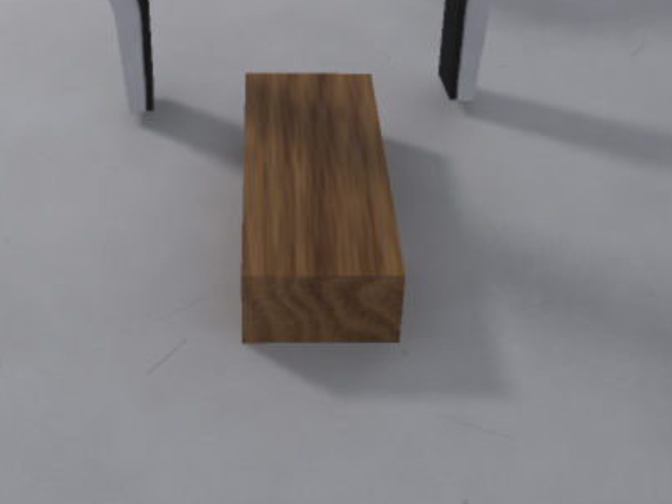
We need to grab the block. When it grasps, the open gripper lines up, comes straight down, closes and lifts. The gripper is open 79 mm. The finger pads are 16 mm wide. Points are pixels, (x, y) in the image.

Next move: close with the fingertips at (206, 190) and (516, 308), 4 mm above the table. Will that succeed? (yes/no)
yes
